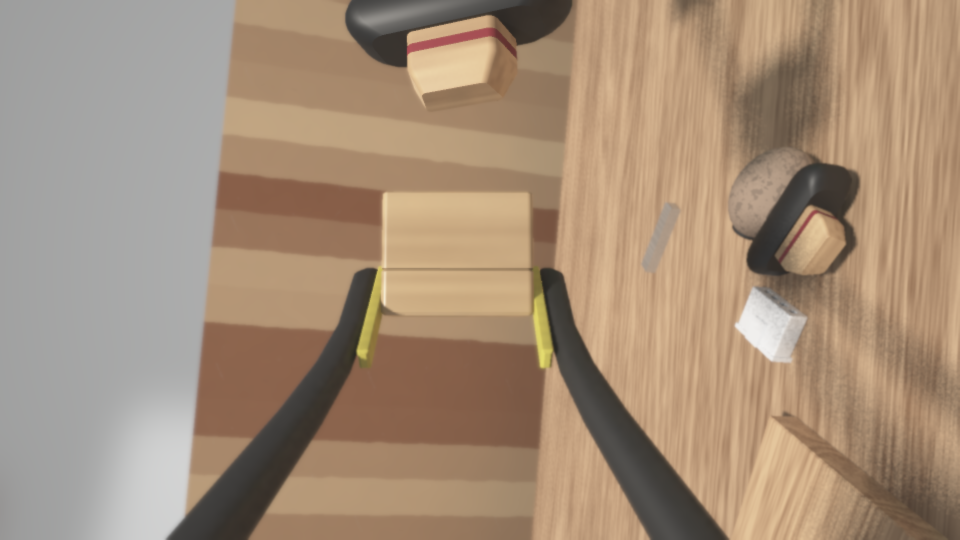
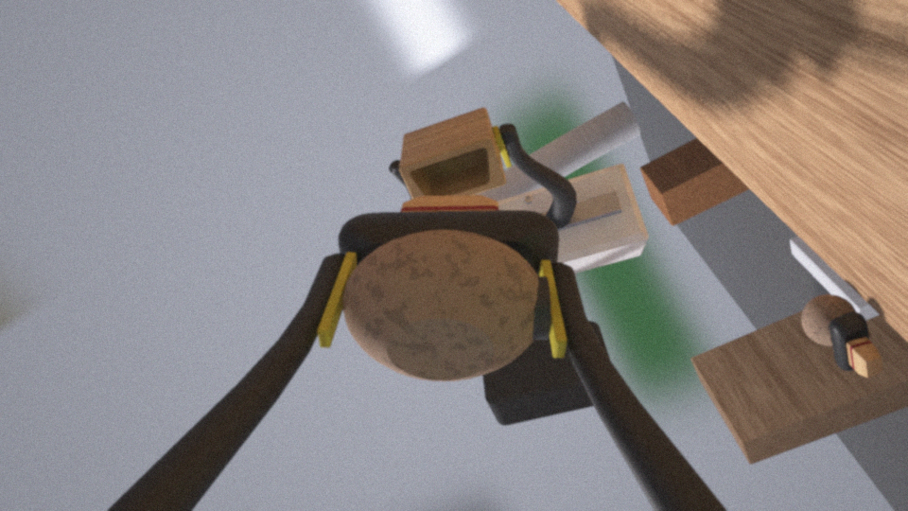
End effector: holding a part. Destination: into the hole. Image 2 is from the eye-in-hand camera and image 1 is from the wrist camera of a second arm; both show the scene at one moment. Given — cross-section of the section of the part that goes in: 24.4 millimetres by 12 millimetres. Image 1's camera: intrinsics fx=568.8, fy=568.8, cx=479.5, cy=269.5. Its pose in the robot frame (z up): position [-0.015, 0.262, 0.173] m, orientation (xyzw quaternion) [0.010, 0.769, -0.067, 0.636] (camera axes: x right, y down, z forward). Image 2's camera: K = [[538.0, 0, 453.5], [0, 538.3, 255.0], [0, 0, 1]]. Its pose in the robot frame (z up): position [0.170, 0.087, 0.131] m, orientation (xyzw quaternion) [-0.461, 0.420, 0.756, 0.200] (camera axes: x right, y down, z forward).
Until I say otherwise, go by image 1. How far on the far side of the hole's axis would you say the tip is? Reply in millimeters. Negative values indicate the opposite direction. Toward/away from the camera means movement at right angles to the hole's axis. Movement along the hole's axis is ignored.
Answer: 3
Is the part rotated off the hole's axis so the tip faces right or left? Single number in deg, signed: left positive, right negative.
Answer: -2
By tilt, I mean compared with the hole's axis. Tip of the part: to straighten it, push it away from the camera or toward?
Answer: Away
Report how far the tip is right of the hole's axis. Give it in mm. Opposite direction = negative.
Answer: 0
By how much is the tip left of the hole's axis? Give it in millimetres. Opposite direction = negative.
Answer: 0
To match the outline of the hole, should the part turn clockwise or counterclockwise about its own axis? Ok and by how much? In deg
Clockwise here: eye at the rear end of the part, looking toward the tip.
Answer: Counterclockwise, 17°
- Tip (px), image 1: (459, 97)
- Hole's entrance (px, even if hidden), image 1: (458, 200)
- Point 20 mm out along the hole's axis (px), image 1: (459, 108)
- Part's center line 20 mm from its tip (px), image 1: (457, 14)
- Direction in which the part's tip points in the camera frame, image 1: [0.03, 0.98, -0.19]
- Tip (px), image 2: (451, 210)
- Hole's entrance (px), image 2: (453, 176)
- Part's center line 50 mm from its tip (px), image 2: (441, 335)
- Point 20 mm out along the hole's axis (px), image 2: (454, 211)
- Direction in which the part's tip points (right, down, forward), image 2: [0.03, -0.54, 0.84]
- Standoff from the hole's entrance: 24 mm
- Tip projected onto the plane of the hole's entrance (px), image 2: (450, 168)
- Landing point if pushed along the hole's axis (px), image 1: (459, 203)
